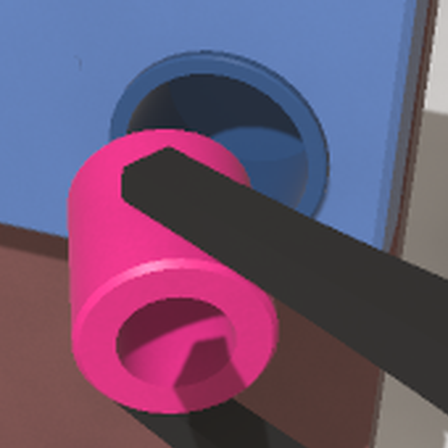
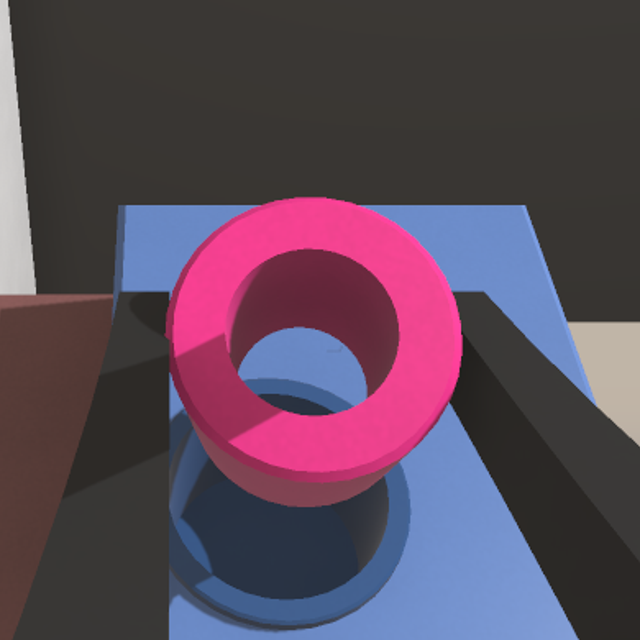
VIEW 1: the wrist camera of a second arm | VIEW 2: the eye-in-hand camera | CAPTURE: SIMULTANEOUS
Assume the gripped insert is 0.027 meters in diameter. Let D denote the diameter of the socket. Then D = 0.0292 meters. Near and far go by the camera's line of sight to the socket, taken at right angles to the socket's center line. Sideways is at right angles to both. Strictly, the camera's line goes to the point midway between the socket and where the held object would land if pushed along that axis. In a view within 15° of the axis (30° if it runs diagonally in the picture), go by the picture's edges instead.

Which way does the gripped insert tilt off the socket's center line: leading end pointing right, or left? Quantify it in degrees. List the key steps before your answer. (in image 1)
Leading end at (159, 204)
20 mm back along its center line: (171, 299)
If it were straight, that would be at (119, 282)
The difference has a component of 54.5 px right
At about 7.51 px/mm, that's 54.5 / 7.51 = 7.3 mm
Its tail end leans asin(7.3 / 20) = 21° that way, so its leading end points left
=> left, 21 degrees

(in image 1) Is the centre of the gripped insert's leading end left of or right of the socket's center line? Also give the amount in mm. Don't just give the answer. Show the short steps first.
Leading end at (159, 204), socket at (215, 158)
Gap along the axis ≈ 17.8 mm
Pushed straight in, it lands at (191, 144)
Its miss has a component of 27.4 px left
Scale that way ≈ 6.49 px/mm
Offset = 27.4 / 6.49 = 4.2 mm
=> left, 4.2 mm
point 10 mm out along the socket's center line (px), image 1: (199, 191)
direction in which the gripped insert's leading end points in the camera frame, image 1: [-0.05, -0.49, 0.87]
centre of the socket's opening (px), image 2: (277, 488)
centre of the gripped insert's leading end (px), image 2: (300, 390)
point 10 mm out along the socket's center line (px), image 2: (284, 451)
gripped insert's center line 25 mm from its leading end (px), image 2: (309, 338)
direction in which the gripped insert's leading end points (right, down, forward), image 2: [0.10, 0.35, 0.93]
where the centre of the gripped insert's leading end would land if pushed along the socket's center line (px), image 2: (286, 461)

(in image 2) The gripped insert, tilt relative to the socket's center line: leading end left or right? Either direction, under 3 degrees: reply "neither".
neither
